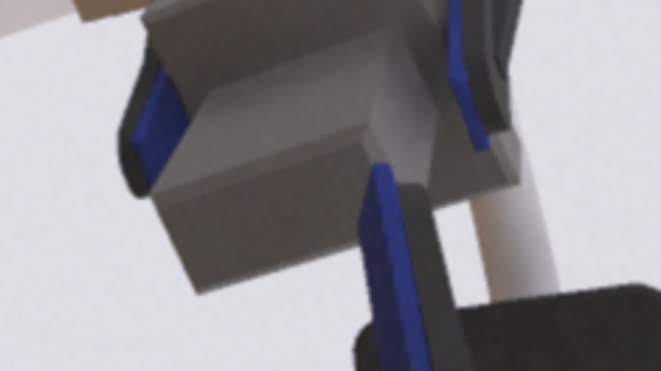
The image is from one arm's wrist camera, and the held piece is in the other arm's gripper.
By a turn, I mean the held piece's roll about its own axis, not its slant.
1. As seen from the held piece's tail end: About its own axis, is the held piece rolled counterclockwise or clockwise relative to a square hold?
Clockwise

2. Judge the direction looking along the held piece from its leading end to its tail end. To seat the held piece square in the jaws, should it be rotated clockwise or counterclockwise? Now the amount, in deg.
8 degrees clockwise

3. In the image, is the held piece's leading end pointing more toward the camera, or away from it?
Toward
